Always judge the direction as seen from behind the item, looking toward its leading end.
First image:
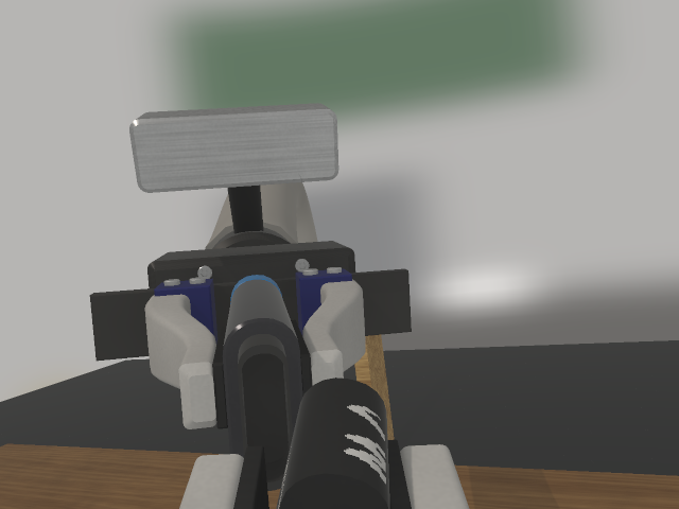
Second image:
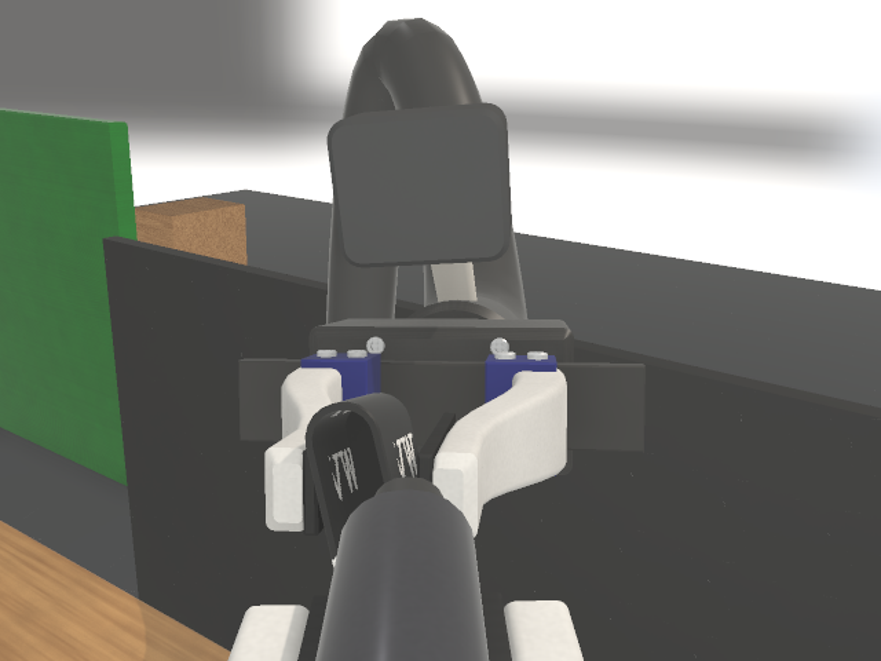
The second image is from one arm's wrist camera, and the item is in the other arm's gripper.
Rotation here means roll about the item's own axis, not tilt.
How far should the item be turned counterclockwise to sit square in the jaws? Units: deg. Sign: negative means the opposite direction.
14
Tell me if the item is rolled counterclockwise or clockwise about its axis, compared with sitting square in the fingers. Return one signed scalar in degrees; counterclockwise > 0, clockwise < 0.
-14
